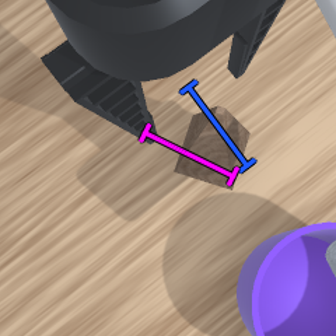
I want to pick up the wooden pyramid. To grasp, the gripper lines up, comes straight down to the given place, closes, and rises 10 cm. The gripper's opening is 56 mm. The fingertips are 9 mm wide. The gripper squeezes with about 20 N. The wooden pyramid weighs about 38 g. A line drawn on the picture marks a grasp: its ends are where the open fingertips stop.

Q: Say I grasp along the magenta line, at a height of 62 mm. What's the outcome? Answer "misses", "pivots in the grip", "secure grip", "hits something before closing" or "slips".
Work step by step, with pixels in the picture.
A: Open fingertips: [145, 132] and [233, 176]
Way in: clear.
Between the pads: nothing. They close 8 mm to the side of it.
Answer: misses
